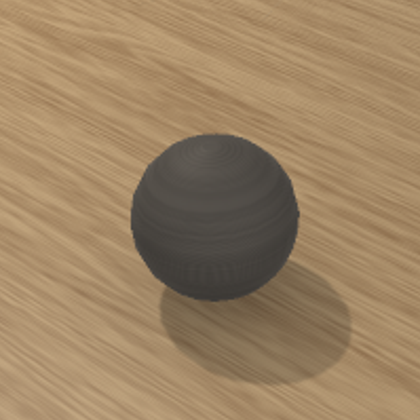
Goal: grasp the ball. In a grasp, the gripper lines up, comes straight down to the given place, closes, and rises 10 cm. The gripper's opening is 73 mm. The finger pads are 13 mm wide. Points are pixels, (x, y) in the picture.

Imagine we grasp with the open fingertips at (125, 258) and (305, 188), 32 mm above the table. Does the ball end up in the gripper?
Yes.
